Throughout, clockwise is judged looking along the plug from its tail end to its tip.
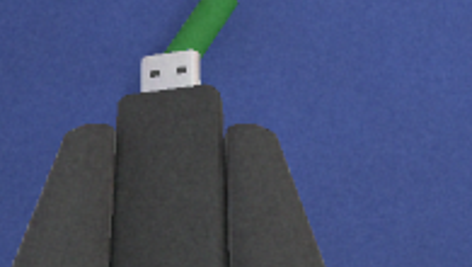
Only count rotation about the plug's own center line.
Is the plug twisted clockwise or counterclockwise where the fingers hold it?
Counterclockwise
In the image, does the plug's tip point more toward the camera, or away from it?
Away
